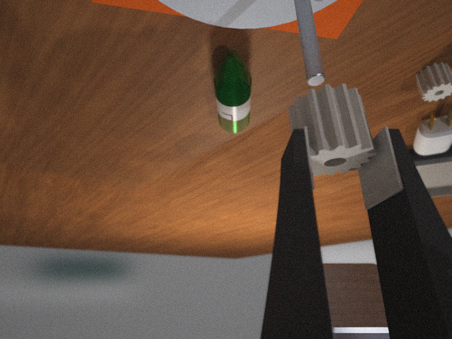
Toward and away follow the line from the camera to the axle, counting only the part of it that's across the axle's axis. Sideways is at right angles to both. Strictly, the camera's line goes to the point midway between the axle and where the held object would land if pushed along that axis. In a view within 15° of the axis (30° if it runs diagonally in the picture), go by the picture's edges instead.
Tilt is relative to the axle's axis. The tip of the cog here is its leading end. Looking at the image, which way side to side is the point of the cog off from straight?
Left

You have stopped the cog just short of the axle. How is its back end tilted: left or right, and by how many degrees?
Right, 2°

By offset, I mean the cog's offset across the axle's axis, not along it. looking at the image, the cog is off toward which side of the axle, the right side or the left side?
the right side

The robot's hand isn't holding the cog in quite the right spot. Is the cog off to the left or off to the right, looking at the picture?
It's off to the right.

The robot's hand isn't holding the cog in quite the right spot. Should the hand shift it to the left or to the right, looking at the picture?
It should shift it to the left.
